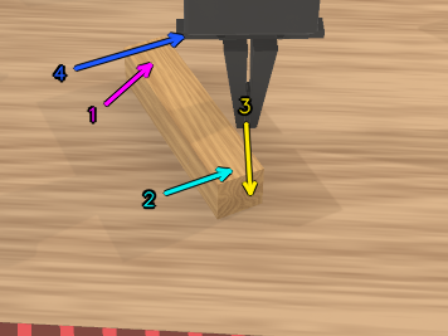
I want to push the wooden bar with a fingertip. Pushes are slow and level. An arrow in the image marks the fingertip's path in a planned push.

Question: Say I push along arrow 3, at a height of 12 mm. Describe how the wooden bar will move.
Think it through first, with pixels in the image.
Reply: The push goes from [246, 123] to [250, 193].
In the image, it goes mostly down.
The center of mass is at [189, 121].
The push's line passes right of the center of mass.
Pushing down, right of the center of mass, turns it clockwise.
Answer: It slides, and turns clockwise by about 10° (seen from above).
